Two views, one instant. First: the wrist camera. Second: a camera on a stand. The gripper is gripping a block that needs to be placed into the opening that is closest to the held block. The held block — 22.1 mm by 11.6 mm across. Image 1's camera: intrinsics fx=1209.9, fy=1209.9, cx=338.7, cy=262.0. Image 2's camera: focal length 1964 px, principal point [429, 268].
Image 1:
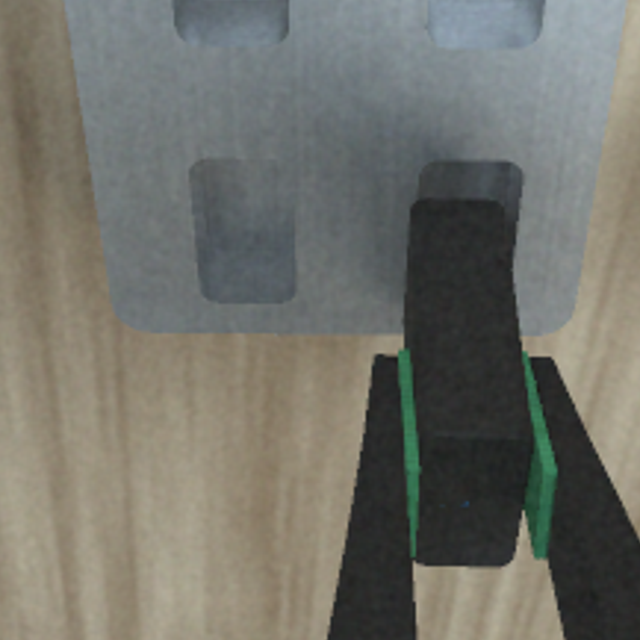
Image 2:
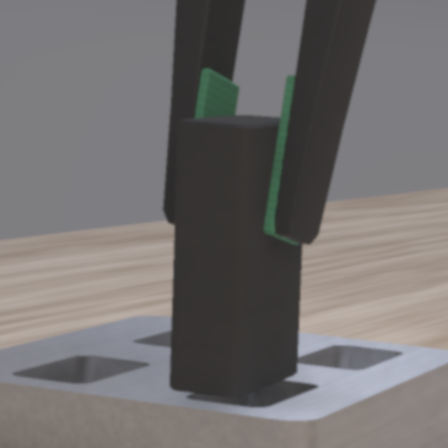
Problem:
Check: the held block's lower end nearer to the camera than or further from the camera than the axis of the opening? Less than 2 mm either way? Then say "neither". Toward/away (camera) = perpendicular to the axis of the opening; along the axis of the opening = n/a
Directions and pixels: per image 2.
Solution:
Nearer
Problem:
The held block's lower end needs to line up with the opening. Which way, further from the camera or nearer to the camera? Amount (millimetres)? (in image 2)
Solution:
2.5 mm further
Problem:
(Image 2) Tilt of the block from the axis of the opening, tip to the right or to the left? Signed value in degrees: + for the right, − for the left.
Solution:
1
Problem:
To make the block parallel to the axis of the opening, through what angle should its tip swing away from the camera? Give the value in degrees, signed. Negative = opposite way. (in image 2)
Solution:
-1
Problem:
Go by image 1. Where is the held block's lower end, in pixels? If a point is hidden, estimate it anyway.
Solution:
[451, 265]
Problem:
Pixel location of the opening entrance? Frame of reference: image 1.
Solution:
[465, 236]
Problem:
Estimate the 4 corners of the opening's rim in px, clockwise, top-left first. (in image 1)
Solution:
[419, 160], [525, 161], [508, 306], [411, 305]
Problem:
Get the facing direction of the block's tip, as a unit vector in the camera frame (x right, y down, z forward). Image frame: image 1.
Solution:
[0.03, -0.65, 0.76]
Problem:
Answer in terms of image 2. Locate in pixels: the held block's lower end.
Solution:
[234, 381]
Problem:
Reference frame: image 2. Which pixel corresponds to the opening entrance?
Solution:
[254, 391]
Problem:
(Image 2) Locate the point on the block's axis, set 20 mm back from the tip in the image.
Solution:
[239, 245]
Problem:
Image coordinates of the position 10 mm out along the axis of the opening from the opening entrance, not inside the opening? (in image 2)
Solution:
[258, 323]
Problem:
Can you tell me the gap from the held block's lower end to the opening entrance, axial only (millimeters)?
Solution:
1.7
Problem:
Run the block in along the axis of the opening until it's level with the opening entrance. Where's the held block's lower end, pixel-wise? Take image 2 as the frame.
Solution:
[234, 393]
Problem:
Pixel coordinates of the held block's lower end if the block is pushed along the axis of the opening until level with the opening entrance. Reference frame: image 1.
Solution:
[451, 257]
